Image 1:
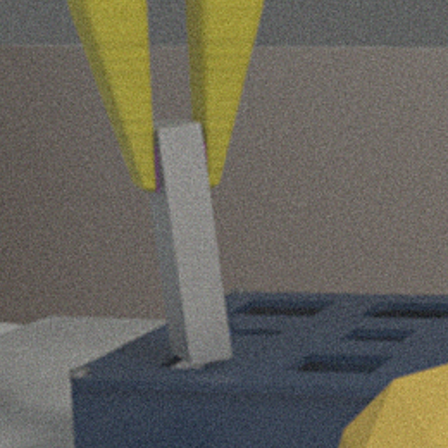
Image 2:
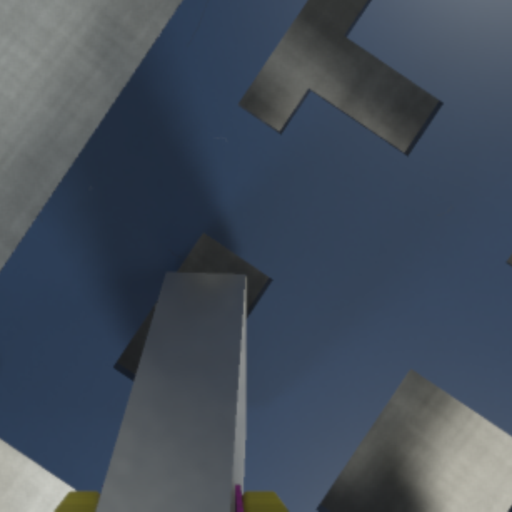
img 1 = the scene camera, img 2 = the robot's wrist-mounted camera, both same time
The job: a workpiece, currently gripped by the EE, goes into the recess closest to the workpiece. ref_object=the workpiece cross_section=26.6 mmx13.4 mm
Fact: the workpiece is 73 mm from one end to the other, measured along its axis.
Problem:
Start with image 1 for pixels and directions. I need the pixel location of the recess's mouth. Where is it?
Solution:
[191, 359]

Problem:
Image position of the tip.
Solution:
[201, 355]

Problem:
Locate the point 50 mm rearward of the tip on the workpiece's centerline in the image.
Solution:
[179, 199]

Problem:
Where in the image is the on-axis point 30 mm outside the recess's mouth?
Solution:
[186, 266]

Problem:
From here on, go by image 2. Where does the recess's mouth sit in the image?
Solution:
[192, 323]

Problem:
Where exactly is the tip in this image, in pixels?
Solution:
[205, 352]

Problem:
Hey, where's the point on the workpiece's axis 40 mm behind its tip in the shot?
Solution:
[186, 484]

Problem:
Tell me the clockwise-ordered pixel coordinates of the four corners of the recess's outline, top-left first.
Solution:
[203, 232], [273, 279], [182, 414], [112, 367]

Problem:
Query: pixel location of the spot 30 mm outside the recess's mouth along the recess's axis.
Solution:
[194, 411]

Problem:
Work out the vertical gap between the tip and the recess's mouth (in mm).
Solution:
1.8 mm

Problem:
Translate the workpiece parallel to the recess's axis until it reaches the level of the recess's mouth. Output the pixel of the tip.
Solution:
[205, 347]

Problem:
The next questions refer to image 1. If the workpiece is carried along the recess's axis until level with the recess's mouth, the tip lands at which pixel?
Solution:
[201, 360]

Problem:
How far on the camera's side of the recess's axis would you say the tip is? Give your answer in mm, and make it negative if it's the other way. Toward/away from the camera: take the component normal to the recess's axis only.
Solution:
3.4

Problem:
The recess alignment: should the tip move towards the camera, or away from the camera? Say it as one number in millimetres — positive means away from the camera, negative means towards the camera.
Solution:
3.4

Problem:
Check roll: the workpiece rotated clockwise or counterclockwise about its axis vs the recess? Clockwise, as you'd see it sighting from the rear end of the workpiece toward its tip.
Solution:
Counterclockwise

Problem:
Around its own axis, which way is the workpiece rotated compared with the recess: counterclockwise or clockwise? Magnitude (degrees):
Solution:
Counterclockwise, 34 degrees

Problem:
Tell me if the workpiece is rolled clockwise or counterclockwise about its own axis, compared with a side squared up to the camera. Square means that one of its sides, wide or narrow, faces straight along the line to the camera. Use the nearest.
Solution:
Counterclockwise

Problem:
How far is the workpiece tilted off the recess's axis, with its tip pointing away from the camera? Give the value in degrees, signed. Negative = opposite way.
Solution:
0

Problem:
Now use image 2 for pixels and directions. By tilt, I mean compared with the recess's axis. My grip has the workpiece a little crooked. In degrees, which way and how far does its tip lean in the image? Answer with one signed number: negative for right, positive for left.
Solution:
-5°

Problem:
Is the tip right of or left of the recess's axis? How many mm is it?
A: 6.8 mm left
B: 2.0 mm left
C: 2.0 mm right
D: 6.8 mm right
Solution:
C

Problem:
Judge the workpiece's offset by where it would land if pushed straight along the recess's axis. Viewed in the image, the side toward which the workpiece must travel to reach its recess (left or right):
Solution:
Left
